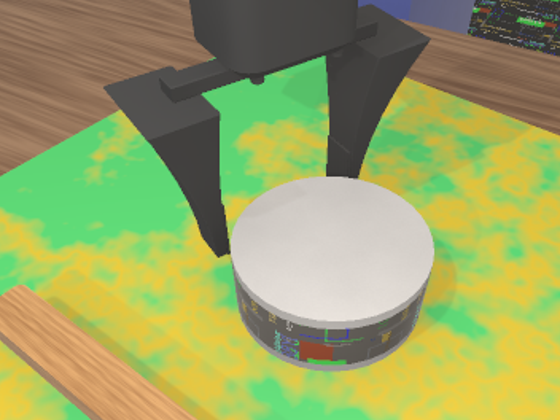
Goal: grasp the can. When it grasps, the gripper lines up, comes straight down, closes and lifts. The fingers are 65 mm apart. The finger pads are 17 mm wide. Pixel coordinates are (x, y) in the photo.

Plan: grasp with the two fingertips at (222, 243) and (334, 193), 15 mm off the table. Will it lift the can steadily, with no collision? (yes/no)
no
